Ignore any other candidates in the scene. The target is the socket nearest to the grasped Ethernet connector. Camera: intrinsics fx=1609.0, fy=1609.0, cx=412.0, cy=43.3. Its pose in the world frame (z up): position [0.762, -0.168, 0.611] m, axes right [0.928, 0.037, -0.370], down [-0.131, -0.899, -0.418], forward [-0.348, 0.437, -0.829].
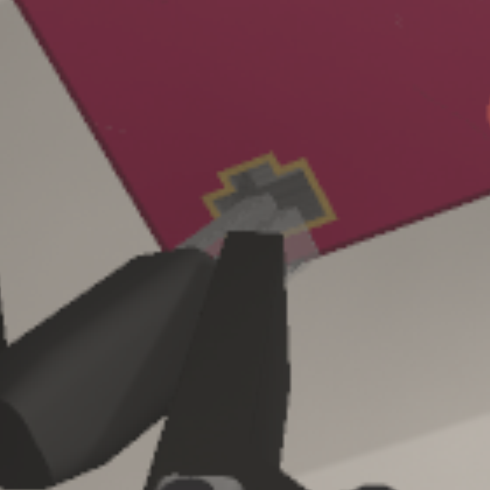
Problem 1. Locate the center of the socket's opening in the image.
(269, 207)

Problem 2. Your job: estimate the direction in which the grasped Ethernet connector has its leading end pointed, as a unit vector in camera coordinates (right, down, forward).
[0.59, -0.41, 0.70]

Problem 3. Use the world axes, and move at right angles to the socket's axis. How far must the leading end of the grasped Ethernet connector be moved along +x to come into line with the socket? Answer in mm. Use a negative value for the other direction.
-1.8

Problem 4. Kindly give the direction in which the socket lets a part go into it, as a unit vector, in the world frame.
[-0.20, 0.77, -0.60]

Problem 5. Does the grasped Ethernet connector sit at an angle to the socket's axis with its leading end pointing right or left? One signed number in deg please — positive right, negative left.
+29.7

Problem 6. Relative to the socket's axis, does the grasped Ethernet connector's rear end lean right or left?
Left

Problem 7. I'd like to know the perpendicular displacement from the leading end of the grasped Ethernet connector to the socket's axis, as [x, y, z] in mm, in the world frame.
[-1.8, 0.2, 0.8]

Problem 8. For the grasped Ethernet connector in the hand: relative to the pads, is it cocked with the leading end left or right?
Right

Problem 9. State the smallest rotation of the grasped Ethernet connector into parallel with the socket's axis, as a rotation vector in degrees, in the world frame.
[4, 21, 25]

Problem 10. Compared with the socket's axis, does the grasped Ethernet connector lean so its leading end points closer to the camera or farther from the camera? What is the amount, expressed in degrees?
Closer, 14.5°

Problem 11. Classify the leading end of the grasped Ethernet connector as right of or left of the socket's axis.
Right

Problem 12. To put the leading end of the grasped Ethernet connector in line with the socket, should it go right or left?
Left

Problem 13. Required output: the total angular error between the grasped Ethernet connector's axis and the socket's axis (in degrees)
32.8°
